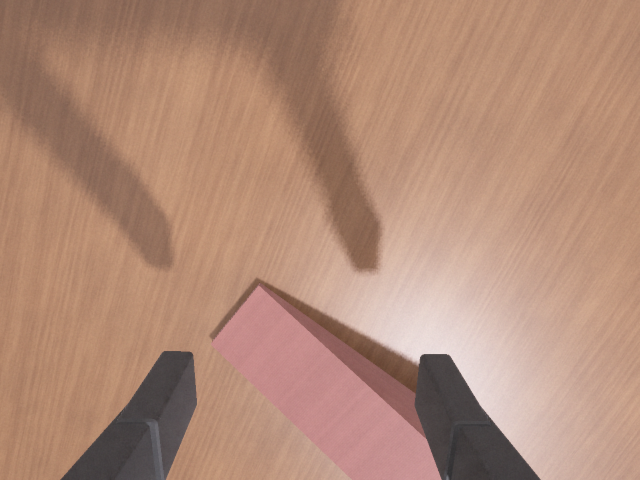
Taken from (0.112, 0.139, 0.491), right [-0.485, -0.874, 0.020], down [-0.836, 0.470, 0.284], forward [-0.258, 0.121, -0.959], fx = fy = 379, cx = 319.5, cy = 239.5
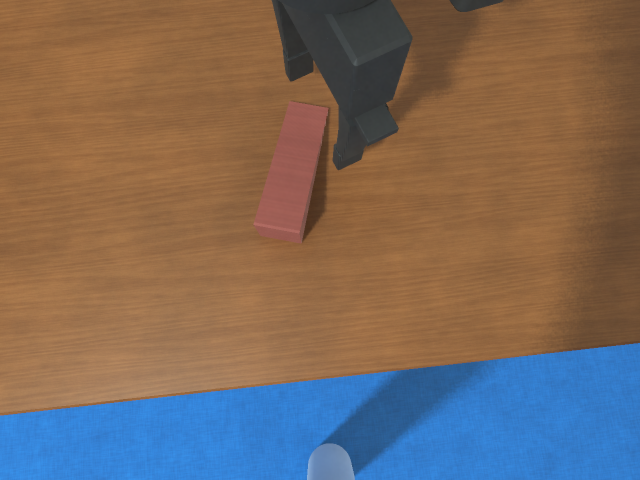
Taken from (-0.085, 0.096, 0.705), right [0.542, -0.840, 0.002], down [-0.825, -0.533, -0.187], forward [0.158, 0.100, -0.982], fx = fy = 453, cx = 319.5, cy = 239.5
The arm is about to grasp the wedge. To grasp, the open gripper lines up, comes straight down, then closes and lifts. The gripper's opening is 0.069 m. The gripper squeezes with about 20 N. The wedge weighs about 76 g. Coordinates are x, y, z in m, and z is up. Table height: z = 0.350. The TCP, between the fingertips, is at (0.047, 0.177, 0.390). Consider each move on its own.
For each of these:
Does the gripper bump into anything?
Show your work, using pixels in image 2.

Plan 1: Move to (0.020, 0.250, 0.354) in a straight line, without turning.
Path of the gripper's tip: (322, 114) to (231, 116)
Height above the table: 0.040 m to 0.004 m
After 0.040 m, a finger hits the wedge at (291, 167).
Answer: Yes

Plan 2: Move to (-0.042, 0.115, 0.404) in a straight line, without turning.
Path of the gripper's tip: (322, 114) to (330, 255)
Height above the table: 0.040 m to 0.054 m
Nothing is in the way.
Answer: No

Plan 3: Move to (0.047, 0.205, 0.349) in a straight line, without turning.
Path of the gripper's tip: (322, 114) to (294, 121)
Height above the table: 0.040 m to -0.001 m
After 0.025 m, a finger hits the wedge at (316, 160).
Answer: Yes
